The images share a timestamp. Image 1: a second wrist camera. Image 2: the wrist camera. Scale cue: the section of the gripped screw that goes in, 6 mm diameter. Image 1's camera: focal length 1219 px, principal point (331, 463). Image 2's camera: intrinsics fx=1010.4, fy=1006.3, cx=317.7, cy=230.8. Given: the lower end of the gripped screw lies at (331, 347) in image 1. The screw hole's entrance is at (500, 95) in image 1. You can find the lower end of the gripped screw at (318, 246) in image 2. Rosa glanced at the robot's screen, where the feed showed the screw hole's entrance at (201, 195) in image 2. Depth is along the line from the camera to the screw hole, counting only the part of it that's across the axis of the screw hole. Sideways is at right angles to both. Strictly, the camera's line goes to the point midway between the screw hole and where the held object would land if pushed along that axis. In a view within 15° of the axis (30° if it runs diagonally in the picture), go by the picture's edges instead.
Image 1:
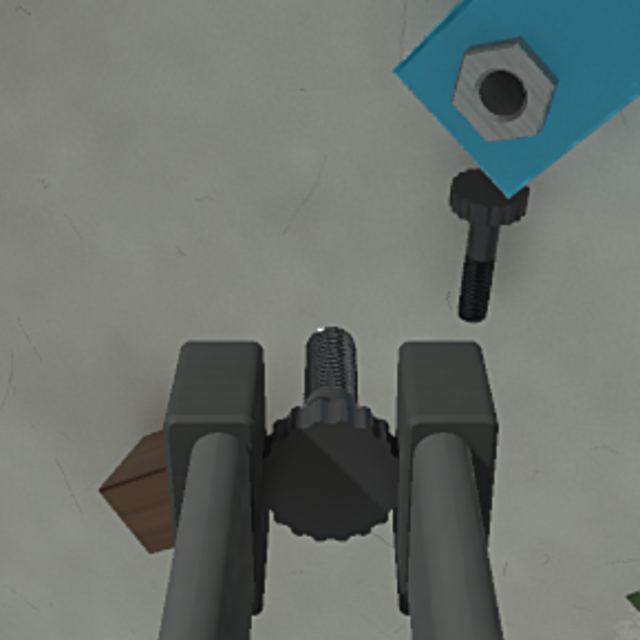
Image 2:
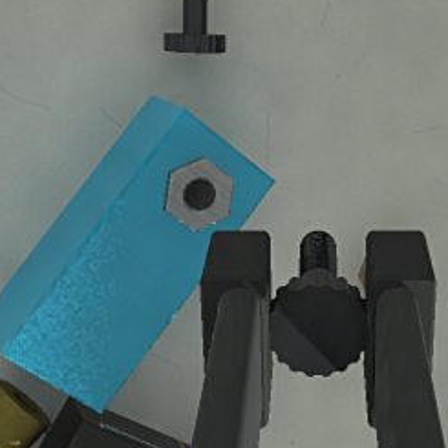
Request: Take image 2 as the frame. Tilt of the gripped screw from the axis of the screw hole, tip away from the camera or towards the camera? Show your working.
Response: Tip at (318, 246)
20 mm back along its center line: (318, 302)
If it were straight, that would be at (374, 278)
The difference has a component of 28.6 px towards the camera
At about 5.99 px/mm, that's 28.6 / 5.99 = 4.8 mm
Its tail end leans asin(4.8 / 20) = 14° that way, so its tip points away from the camera
So: away
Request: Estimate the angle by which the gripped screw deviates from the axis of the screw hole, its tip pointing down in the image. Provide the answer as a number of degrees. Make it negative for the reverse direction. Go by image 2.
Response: -21
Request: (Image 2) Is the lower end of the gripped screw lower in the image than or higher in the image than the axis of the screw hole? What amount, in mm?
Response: higher, 3.3 mm
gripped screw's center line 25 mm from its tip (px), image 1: (331, 463)
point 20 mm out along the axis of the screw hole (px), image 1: (456, 153)
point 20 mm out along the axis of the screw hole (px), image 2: (231, 214)
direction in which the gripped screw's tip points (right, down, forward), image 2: [0.00, -0.39, 0.92]
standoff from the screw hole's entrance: 63.5 mm
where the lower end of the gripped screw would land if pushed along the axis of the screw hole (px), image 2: (200, 177)
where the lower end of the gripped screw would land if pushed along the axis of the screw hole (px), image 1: (498, 120)
